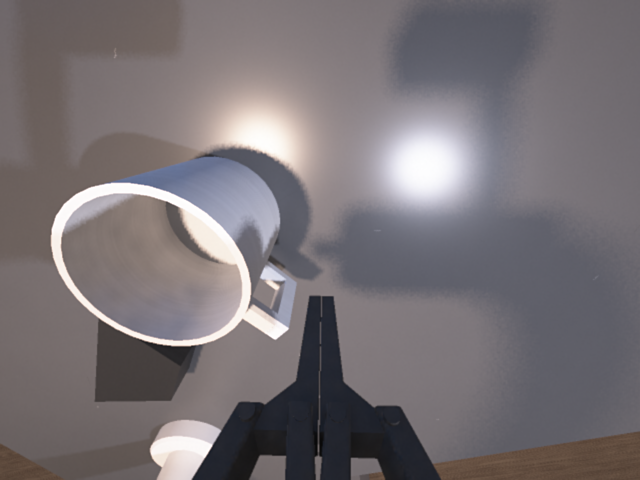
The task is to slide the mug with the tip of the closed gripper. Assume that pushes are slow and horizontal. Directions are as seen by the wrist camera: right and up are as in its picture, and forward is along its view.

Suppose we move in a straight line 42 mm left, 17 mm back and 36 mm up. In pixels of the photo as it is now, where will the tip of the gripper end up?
(219, 232)

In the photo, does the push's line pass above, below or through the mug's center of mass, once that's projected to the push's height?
Above it

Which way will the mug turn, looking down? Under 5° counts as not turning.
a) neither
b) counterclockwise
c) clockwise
b

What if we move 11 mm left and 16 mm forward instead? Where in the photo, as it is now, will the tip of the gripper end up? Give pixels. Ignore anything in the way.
(301, 299)

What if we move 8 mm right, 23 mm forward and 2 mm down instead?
(334, 300)

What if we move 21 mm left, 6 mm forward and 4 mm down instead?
(280, 313)

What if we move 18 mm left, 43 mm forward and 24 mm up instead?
(293, 253)
